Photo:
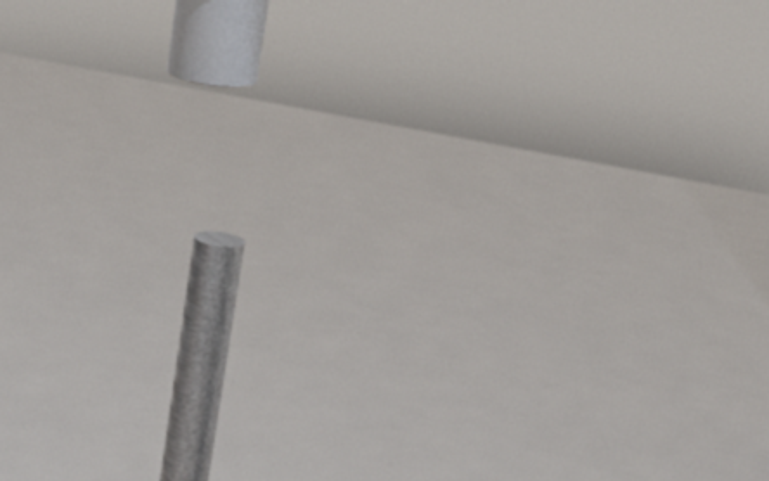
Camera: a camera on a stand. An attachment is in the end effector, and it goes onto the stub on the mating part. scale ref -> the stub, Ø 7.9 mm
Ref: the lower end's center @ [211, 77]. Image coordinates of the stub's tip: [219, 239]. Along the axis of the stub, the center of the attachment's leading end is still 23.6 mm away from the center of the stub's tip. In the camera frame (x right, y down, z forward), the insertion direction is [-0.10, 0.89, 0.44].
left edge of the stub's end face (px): [193, 235]
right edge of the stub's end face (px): [245, 242]
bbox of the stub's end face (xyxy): [194, 231, 244, 247]
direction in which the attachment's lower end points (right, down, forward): [-0.10, 0.89, 0.44]
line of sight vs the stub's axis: 74°
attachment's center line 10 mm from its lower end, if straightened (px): [221, 8]
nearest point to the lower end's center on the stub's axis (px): [242, 83]
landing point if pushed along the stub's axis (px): [190, 232]

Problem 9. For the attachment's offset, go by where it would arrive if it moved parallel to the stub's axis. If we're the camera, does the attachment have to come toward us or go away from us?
toward us

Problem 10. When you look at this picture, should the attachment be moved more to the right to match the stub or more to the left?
right

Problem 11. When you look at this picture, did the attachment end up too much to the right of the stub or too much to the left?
left
